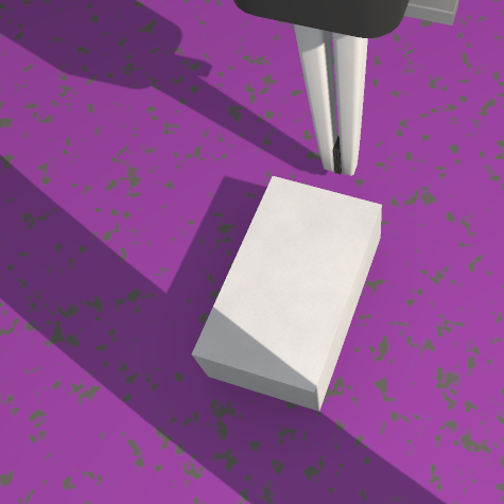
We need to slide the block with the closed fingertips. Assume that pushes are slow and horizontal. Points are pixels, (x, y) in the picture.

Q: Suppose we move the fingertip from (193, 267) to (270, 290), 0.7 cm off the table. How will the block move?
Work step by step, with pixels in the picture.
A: In the picture, it goes mostly right.
The center of mass is at (295, 290). Projected to the push's height, it's at (297, 298).
The push's line passes through the center of mass.
Pushing right, through the center of mass, slides it with almost no turn.
Answer: It slides along with almost no turn.
